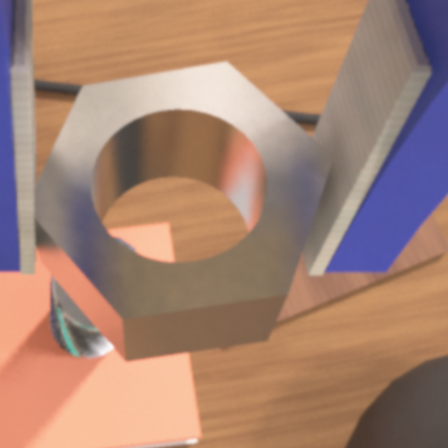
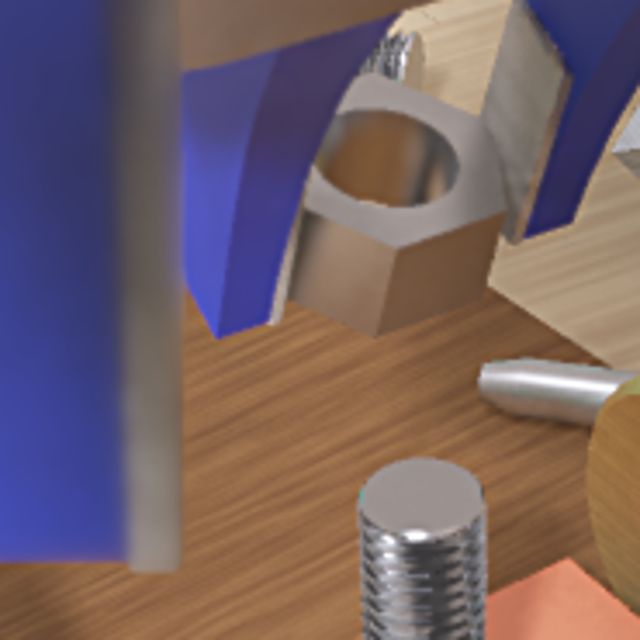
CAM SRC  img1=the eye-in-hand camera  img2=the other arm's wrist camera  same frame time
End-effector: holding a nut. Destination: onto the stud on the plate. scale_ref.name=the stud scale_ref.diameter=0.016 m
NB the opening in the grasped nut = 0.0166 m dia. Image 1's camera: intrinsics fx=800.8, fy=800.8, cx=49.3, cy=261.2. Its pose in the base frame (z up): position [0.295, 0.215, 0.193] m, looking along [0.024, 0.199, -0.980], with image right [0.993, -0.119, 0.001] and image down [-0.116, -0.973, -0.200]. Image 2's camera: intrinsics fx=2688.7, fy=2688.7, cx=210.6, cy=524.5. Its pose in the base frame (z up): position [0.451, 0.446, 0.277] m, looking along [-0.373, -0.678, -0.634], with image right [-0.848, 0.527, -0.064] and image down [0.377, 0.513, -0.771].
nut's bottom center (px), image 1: (173, 242)
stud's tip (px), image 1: (100, 282)
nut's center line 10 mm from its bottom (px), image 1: (176, 200)
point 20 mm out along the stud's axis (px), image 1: (110, 255)
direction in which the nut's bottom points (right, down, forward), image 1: [0.11, 0.40, 0.91]
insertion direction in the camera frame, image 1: [0.00, 0.20, 0.98]
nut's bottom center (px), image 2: (364, 249)
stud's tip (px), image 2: (421, 495)
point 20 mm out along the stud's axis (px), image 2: (419, 362)
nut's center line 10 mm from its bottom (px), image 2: (379, 182)
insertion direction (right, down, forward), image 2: [0.06, 0.77, 0.63]
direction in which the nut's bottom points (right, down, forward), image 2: [-0.13, 0.67, 0.74]
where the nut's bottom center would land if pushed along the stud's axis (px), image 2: (372, 500)
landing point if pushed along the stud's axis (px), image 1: (137, 295)
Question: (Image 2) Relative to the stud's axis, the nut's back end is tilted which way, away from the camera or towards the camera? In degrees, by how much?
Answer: towards, 8°
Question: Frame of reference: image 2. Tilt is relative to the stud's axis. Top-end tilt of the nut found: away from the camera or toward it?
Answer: The top end is tilted 8° toward the camera.
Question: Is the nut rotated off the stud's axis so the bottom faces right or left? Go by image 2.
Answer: left
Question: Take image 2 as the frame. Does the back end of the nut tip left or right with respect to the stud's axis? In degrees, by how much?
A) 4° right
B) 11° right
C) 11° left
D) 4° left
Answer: B
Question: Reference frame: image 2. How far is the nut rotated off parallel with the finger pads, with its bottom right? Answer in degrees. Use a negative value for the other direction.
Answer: -6
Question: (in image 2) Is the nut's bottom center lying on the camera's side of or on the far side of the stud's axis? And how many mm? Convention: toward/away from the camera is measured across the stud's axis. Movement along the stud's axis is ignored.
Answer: camera's side, 1 mm
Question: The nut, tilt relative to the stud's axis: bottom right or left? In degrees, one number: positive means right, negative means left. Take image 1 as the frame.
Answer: +6
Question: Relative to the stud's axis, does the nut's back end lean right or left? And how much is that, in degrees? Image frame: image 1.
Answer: left, 6°
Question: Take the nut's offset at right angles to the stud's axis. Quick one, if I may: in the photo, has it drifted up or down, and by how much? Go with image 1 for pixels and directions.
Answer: Down, 2 mm
